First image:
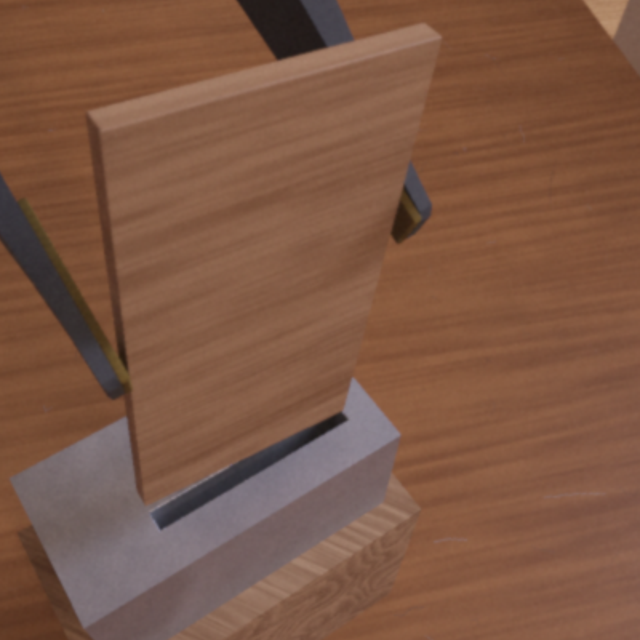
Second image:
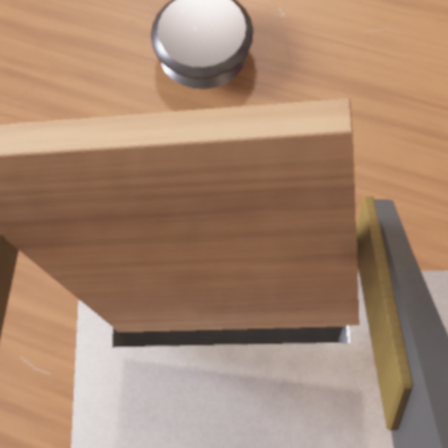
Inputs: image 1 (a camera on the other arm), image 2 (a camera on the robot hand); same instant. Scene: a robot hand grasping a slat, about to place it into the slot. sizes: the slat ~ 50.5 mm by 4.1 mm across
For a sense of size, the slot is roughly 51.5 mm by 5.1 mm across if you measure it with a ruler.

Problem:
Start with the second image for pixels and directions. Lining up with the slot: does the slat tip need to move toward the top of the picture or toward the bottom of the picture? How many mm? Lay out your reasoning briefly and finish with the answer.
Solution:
Bottom at (235, 319), slot at (229, 333)
Gap along the axis ≈ 10.4 mm
Pushed straight in, it lands at (236, 330)
Its miss has a component of 2.2 px toward the top of the picture
Scale that way ≈ 4.54 px/mm
Offset = 2.2 / 4.54 = 0.5 mm
Final answer: Down, 0.5 mm
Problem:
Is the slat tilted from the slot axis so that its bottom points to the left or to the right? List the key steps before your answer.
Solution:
Bottom at (235, 319)
50 mm back along its center line: (191, 246)
If it were straight, that would be at (228, 240)
The difference has a component of 36.8 px to the left
At about 6.4 px/mm, that's 36.8 / 6.4 = 5.7 mm
Its tail end leans asin(5.7 / 50) = 7° that way, so its bottom points to the right
Final answer: Right
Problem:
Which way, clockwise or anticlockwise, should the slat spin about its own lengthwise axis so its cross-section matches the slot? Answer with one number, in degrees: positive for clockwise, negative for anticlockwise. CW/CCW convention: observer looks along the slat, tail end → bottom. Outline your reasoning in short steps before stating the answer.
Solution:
Across its bottom, its midline runs from (118, 322) to (359, 315)
Matched to the slot, that would run from (118, 325) to (358, 313)
So it's rolled about 1° clockwise
Final answer: -1
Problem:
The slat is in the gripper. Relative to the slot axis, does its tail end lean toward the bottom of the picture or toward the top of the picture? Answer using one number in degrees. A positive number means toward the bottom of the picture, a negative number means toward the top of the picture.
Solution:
1
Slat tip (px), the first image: (245, 448)
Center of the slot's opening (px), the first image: (252, 464)
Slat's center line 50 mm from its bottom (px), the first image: (259, 296)
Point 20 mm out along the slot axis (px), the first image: (249, 422)
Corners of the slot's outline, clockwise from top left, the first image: (149, 512), (336, 404), (348, 419), (160, 530)
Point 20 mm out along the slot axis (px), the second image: (226, 310)
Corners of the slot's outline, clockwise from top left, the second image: (113, 324), (346, 319), (348, 342), (112, 347)
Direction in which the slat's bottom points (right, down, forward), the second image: [0.20, 0.41, 0.89]
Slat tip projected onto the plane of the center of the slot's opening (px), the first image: (247, 469)
